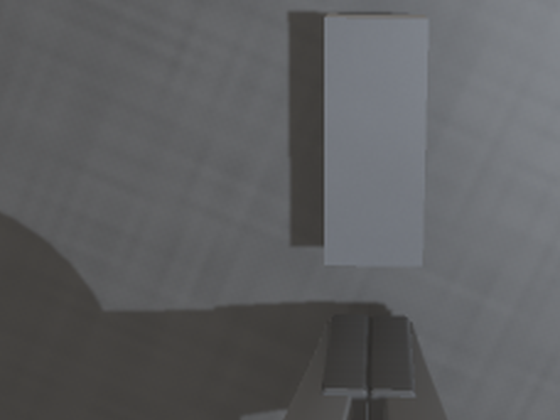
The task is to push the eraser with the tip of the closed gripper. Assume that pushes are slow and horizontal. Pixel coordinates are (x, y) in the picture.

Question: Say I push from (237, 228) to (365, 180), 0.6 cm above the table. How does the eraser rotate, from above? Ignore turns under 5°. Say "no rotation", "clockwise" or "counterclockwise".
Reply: counterclockwise
